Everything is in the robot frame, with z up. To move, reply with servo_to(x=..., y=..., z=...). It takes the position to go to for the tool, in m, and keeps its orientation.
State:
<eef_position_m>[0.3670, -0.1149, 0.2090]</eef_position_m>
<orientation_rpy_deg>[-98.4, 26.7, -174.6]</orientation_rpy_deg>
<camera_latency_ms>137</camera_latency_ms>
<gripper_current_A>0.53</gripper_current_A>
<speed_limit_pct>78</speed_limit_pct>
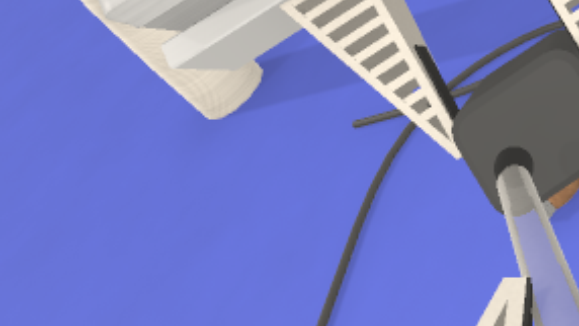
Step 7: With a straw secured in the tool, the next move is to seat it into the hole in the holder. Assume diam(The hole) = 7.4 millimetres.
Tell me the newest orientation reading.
[-98.4, 26.7, -174.6]
